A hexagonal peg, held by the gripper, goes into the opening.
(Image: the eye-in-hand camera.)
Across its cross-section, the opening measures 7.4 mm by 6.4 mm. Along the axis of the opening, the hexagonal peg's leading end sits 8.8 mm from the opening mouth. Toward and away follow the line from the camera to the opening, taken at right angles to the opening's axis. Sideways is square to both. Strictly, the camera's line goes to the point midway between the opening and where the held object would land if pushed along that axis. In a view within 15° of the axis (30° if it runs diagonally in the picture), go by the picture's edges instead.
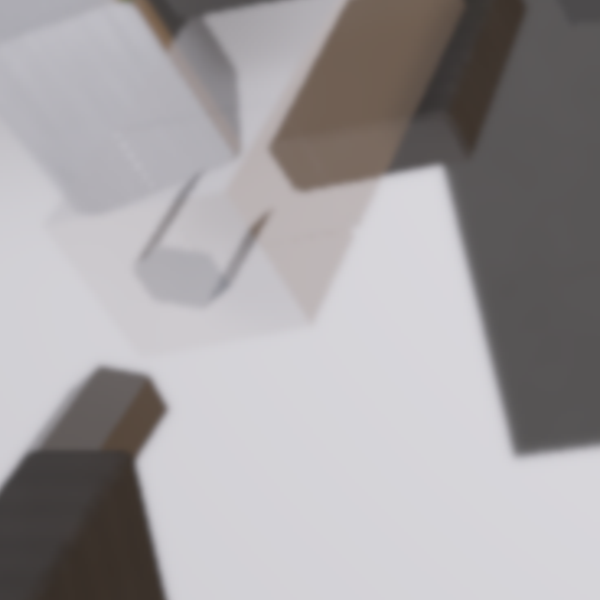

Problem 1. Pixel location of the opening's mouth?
[181, 277]
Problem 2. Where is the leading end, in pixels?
[120, 399]
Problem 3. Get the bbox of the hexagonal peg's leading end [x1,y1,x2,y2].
[72, 365, 168, 432]
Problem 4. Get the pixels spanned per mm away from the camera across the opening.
9.0
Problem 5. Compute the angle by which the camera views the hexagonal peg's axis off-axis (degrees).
50
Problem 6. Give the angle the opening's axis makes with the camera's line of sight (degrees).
51
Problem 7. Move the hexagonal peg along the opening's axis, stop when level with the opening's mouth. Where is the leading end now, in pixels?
[173, 307]
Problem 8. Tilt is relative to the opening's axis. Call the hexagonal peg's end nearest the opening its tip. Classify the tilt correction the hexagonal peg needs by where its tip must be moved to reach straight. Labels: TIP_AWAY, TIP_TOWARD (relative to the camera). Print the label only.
TIP_TOWARD
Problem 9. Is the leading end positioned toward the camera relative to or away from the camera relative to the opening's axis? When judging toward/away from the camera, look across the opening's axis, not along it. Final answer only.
Away
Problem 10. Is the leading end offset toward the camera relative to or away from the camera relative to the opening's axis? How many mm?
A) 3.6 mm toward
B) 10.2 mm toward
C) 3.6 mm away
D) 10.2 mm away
C
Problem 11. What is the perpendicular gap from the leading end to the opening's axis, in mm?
3.6
